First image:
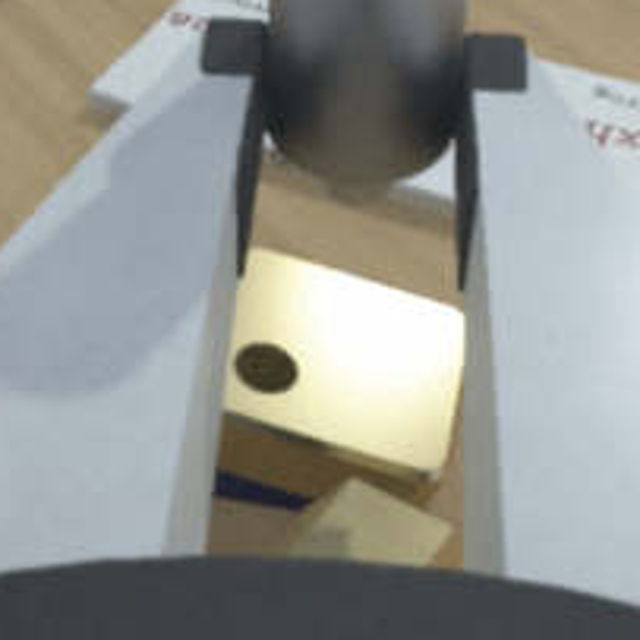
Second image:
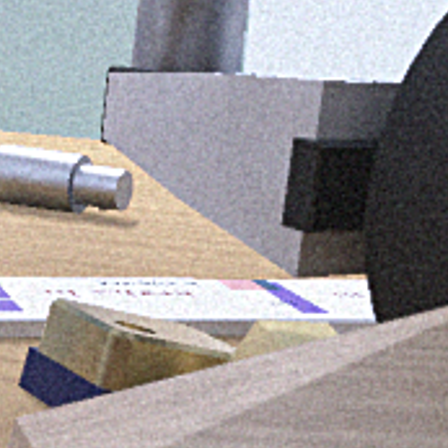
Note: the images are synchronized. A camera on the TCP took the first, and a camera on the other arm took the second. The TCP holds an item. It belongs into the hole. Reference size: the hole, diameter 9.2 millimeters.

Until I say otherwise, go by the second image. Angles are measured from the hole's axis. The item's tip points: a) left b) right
b
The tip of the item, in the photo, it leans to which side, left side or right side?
right
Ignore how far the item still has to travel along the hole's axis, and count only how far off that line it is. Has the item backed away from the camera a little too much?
Yes
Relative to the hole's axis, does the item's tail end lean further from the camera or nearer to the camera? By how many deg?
8° nearer
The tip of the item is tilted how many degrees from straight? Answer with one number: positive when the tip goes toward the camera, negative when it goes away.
-8°
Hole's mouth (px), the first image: [266, 368]
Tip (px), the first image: [356, 183]
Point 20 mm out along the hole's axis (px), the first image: [299, 271]
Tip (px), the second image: [172, 180]
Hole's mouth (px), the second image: [135, 327]
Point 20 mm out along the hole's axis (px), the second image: [162, 233]
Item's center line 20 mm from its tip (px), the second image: [183, 83]
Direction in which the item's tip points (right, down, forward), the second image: [-0.10, 0.97, 0.24]
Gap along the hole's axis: 30.8 mm
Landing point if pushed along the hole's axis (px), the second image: [131, 321]
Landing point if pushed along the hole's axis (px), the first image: [300, 338]
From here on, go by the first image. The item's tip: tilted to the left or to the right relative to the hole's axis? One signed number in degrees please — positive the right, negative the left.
12
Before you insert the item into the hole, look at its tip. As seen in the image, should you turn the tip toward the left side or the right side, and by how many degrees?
The left side, 12 degrees
